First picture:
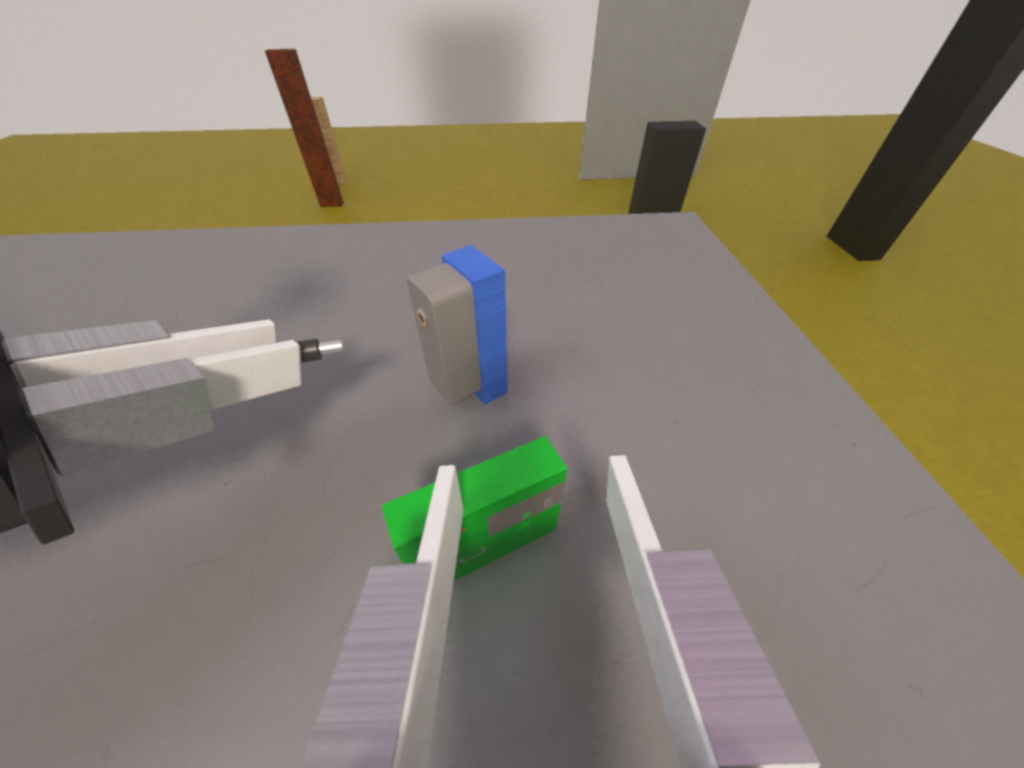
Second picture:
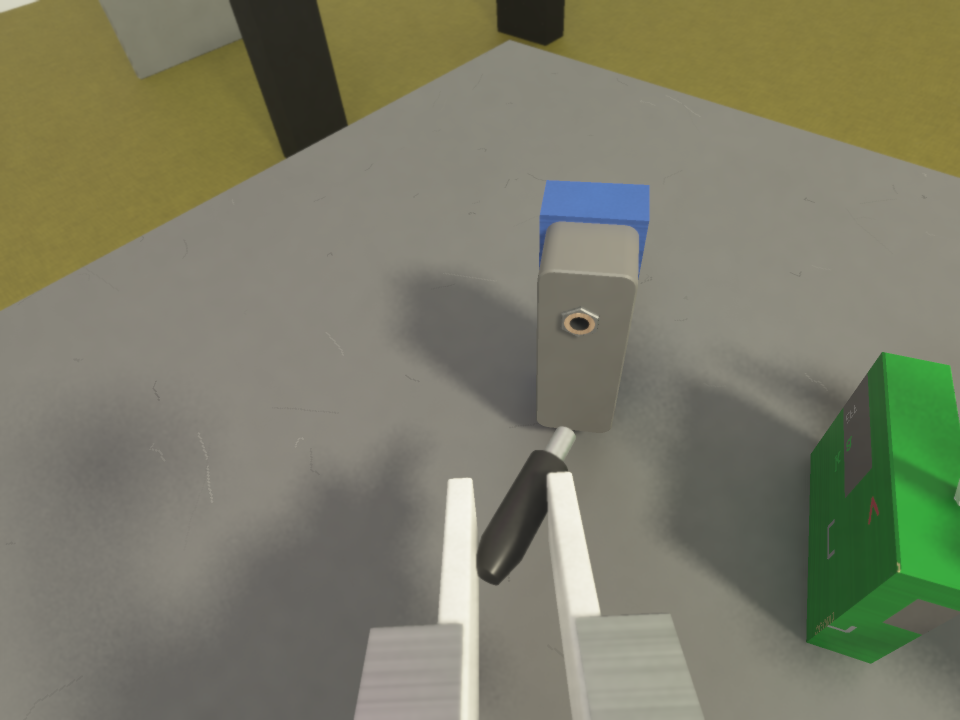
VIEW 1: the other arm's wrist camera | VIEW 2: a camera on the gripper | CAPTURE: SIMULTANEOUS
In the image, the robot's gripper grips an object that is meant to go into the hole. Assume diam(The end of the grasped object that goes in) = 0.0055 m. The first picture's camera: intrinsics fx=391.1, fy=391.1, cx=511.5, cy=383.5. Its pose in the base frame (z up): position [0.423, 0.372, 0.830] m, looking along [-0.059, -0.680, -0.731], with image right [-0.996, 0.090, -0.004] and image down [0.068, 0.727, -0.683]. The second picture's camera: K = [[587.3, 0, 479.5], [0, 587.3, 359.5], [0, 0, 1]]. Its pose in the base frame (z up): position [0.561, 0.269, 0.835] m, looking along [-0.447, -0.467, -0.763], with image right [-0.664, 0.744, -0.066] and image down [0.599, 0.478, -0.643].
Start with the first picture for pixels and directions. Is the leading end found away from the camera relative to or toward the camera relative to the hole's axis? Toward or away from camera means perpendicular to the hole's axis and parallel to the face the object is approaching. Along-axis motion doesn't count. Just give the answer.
toward
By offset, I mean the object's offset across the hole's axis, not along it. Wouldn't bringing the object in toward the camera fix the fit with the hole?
No
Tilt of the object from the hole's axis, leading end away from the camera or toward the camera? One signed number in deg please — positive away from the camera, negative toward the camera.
-13
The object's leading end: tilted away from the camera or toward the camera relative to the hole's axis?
toward
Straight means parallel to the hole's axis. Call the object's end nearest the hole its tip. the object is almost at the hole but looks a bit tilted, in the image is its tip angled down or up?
its tip is angled down.
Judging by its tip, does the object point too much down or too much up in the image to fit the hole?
down
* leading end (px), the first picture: (343, 345)
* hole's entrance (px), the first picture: (421, 318)
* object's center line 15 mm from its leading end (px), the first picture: (309, 350)
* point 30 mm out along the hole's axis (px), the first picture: (366, 340)
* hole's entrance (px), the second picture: (579, 323)
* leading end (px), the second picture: (567, 431)
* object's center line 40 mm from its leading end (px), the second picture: (491, 565)
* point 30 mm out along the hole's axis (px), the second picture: (570, 404)
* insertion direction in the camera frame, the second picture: [0.18, -0.76, 0.62]
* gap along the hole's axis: 40.5 mm
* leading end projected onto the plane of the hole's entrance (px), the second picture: (579, 318)
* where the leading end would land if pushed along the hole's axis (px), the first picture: (420, 314)
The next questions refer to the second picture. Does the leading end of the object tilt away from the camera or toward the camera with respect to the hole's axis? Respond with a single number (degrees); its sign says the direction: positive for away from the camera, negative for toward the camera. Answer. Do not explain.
3
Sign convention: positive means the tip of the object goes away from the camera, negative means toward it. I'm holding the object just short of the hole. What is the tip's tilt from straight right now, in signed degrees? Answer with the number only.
3
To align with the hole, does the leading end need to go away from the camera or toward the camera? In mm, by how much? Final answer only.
away, 2.4 mm
